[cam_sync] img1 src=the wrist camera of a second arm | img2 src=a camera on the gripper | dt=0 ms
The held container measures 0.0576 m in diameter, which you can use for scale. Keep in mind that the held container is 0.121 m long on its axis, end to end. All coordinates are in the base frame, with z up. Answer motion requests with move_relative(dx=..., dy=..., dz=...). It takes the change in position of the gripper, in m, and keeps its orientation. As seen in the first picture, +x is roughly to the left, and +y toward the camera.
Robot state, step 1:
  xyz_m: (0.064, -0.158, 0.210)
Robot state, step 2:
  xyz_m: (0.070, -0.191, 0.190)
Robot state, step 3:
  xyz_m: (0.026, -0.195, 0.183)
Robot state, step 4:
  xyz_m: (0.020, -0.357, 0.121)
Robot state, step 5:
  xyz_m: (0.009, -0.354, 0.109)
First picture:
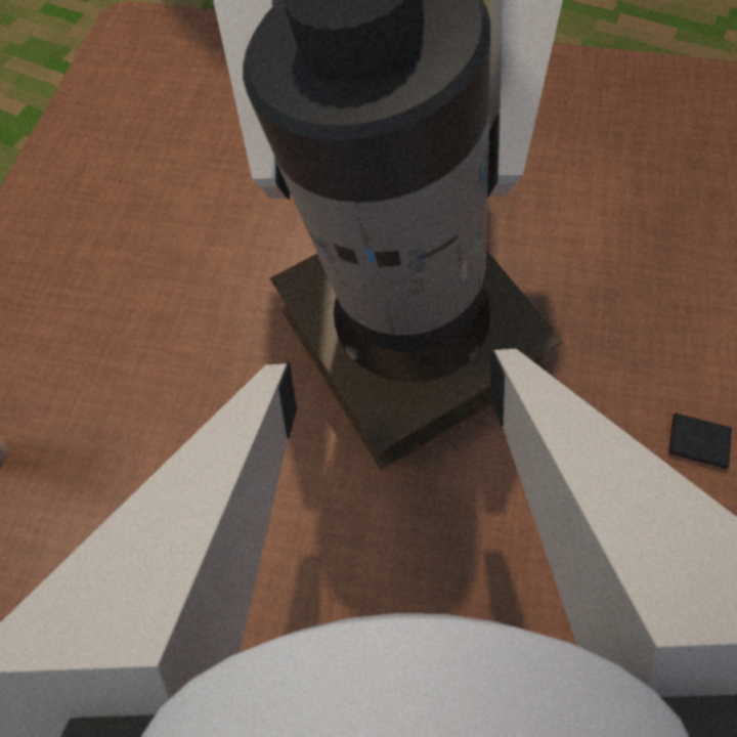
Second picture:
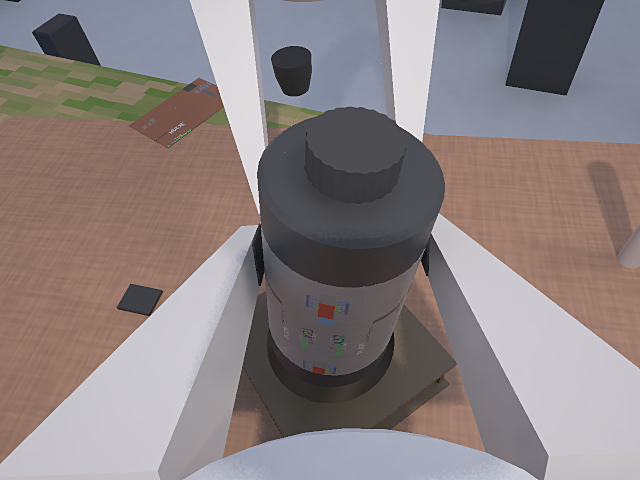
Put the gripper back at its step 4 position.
move_relative(dx=0.011, dy=-0.003, dz=0.012)
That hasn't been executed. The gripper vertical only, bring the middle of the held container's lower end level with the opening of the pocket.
move_relative(dx=0.000, dy=0.000, dz=-0.014)
